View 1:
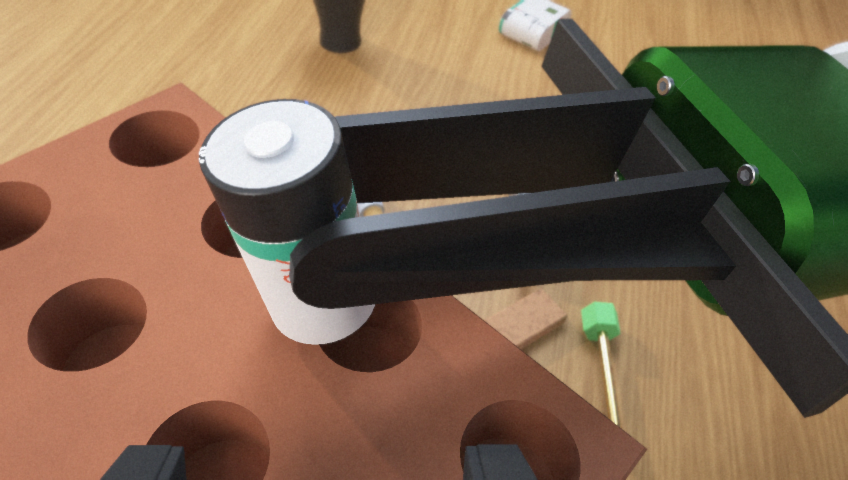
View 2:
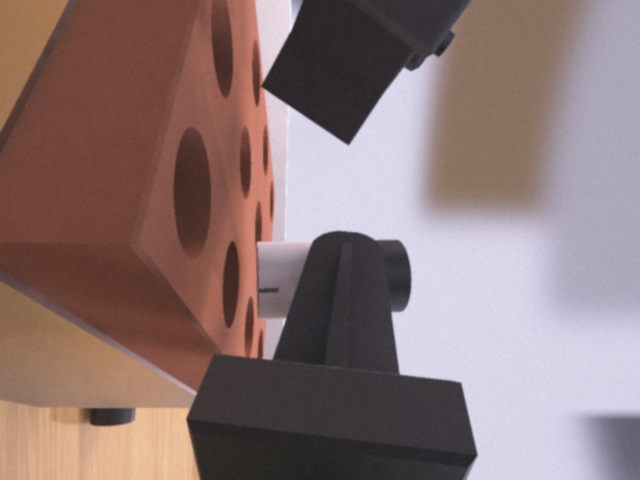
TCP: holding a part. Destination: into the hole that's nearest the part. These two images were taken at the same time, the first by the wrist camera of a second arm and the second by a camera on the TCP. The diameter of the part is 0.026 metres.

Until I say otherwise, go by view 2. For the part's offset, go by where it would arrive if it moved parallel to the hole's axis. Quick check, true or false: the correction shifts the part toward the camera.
True
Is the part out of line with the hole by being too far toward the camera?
No
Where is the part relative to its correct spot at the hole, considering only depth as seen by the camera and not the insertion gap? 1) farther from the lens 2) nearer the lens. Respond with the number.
1
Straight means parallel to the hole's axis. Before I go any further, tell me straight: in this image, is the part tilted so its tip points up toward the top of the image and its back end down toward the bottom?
No
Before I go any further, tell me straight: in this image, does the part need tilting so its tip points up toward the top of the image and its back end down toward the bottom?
Yes
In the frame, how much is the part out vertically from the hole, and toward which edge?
1 mm, toward the top edge
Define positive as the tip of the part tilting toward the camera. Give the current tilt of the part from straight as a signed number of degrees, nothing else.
8
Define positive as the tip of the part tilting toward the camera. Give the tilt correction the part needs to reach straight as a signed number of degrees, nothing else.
-8
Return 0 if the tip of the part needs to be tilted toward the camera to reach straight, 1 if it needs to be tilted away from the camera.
1
